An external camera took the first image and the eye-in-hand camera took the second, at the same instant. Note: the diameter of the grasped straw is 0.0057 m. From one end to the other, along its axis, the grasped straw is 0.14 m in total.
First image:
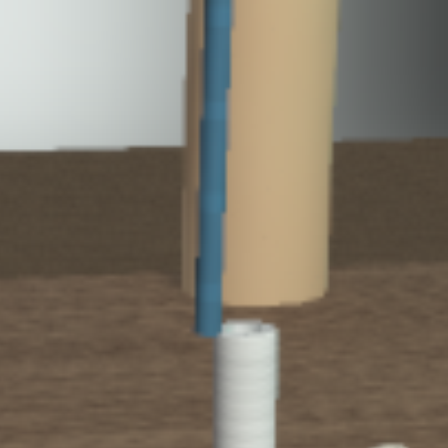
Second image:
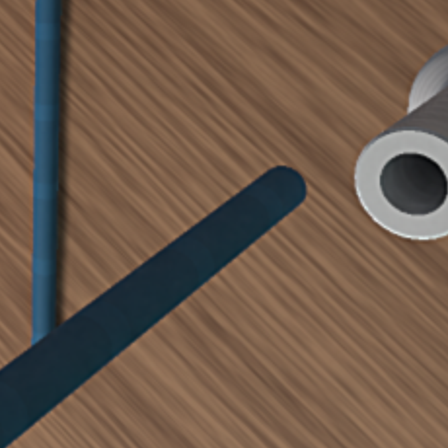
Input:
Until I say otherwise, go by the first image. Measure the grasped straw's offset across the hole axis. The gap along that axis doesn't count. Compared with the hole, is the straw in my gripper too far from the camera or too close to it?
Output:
It's too close to the camera.
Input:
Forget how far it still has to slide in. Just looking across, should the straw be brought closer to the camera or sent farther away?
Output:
farther away
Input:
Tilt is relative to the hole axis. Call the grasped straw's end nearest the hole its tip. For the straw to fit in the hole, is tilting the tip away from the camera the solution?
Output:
No
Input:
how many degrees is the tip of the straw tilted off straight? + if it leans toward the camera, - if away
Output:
-2°
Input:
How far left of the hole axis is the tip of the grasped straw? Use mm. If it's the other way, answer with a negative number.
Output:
8.0
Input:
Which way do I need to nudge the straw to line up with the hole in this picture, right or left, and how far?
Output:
Right, 8.0 mm
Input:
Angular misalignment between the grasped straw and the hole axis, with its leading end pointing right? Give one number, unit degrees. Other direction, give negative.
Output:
-2
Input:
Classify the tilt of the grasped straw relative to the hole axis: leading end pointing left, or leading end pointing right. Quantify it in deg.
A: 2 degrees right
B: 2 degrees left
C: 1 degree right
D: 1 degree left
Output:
B
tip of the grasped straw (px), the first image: (207, 332)
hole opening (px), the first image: (244, 328)
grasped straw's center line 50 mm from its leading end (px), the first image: (215, 95)
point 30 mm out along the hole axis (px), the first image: (245, 190)
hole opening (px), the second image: (413, 184)
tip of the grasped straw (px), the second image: (284, 187)
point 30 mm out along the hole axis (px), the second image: (320, 261)
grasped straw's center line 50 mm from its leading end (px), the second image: (82, 345)
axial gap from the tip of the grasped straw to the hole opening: 2.1 mm
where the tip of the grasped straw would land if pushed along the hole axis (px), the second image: (290, 182)
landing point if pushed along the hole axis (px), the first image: (207, 342)
